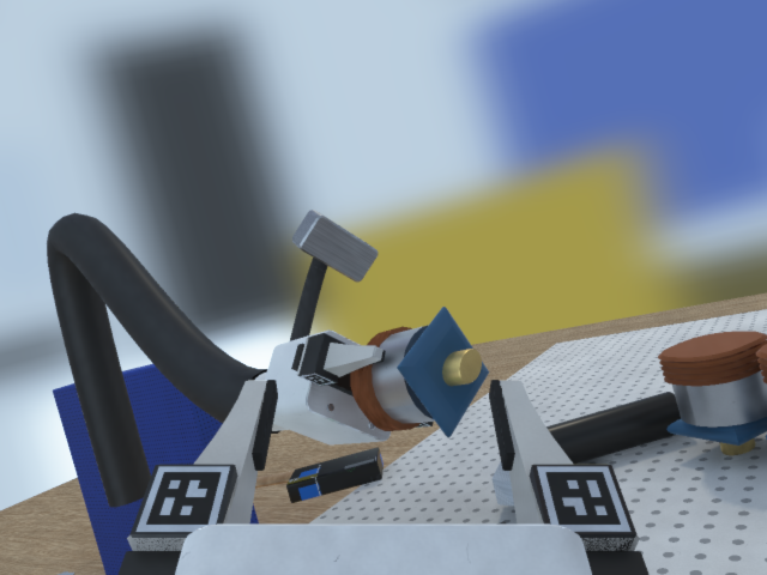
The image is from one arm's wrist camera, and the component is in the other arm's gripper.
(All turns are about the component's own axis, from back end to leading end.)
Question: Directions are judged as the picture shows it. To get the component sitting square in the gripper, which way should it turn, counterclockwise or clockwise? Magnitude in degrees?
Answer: 28 deg counterclockwise
